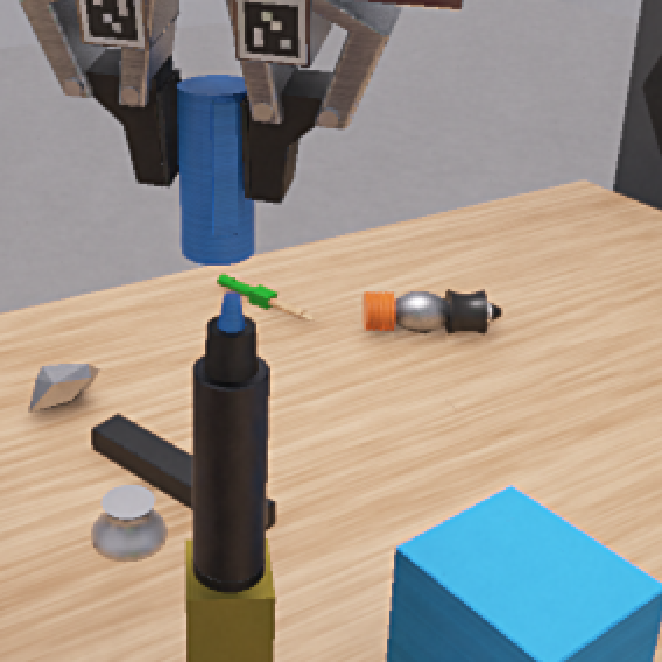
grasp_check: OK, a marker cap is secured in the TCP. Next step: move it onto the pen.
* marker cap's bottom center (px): [218, 251]
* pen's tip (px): [231, 296]
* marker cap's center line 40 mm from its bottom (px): [216, 102]
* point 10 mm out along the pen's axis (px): [232, 261]
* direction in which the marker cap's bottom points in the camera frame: [0.02, 0.94, 0.35]
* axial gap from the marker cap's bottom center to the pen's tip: 11 mm
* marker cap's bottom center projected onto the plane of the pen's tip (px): [218, 290]
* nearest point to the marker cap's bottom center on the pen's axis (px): [232, 256]

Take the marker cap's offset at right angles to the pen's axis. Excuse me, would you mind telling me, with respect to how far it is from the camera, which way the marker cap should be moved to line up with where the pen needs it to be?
Nearer the camera

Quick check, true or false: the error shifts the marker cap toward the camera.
False
